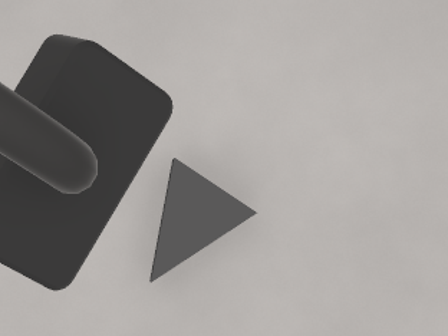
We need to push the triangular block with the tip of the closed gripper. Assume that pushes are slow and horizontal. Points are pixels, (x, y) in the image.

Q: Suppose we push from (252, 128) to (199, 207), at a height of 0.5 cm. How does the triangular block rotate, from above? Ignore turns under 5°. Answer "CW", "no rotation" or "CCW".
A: no rotation
